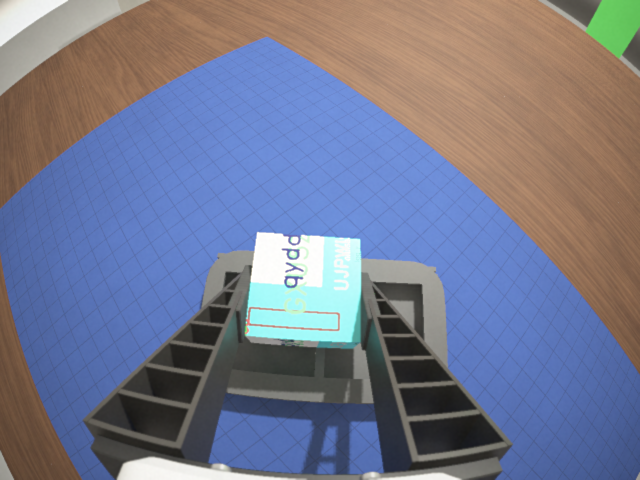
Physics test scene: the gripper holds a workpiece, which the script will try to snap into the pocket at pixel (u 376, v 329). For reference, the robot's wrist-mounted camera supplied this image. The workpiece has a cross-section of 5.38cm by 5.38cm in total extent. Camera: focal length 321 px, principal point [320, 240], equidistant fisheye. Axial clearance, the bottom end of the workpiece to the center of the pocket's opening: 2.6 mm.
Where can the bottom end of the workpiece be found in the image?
[304, 298]
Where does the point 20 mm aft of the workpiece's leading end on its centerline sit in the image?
[305, 286]
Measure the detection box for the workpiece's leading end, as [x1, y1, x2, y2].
[251, 250, 353, 348]
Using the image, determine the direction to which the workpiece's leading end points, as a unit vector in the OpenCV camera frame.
[-0.07, 0.45, 0.89]
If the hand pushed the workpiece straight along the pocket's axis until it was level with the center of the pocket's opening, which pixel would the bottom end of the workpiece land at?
[304, 299]
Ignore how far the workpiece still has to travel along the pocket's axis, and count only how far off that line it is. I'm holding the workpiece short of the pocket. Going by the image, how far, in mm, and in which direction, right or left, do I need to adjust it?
40 mm, right
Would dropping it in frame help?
Yes
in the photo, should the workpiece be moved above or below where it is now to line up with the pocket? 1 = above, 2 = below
2
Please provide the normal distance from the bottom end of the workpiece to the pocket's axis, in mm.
43 mm
